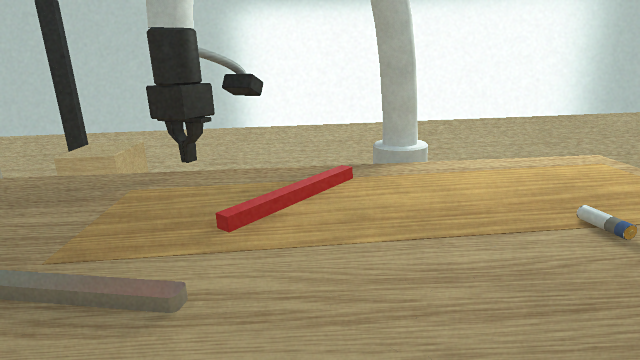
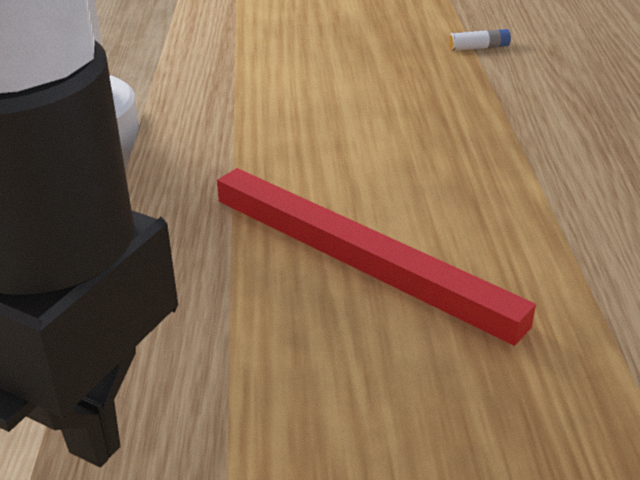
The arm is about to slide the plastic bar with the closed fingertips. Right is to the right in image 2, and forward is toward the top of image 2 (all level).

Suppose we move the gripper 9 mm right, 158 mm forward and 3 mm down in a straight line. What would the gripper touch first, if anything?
Nothing
